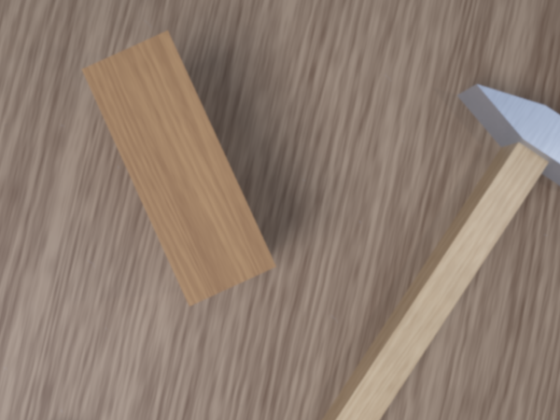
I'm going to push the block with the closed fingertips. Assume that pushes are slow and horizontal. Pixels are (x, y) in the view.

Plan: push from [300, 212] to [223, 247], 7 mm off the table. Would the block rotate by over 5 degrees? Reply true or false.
true
